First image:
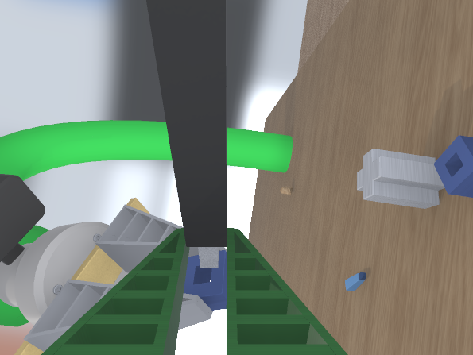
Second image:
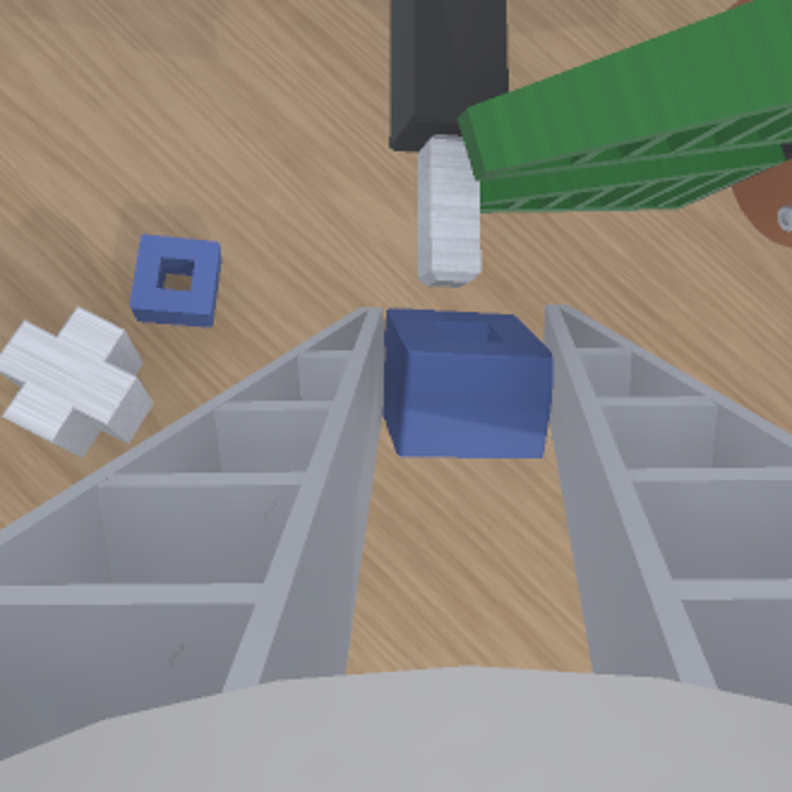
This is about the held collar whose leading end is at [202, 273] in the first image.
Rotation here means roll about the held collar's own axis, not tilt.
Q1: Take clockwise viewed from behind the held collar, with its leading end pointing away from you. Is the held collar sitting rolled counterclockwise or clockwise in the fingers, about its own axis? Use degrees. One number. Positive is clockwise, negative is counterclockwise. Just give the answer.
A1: 13.5

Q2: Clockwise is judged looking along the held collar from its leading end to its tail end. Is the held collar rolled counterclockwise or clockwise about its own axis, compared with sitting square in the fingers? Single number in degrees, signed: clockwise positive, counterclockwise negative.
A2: -13.5

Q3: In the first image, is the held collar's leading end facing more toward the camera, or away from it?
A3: Toward

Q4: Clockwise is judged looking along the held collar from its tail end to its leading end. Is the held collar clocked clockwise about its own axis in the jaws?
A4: Yes
